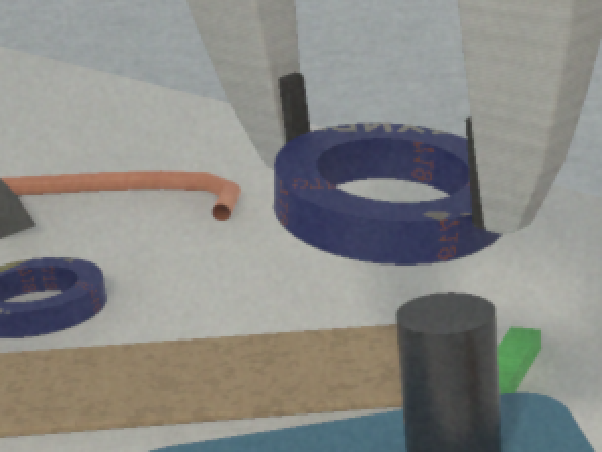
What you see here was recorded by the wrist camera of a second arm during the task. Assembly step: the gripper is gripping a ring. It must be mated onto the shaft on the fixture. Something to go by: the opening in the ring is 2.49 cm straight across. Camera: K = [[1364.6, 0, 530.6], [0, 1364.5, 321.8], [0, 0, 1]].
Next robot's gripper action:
Tilt the ring's rear end 7° left and 6° to the far side, pivoting on its lower end. Shift the ring 0.008 m right and 0.009 m to the far side. Then push it straight on.
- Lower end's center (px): [391, 210]
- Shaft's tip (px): [445, 312]
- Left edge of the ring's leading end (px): [273, 204]
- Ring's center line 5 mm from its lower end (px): [393, 183]
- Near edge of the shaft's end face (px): [448, 333]
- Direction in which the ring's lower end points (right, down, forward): [-0.11, 0.86, 0.50]
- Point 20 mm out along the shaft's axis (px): [439, 207]
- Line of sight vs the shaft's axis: 65°
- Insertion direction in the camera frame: [0.03, 0.91, 0.42]

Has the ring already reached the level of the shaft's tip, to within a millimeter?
No
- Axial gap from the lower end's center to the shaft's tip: 0.023 m
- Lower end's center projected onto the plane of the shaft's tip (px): [401, 337]
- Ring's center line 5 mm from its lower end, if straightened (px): [389, 182]
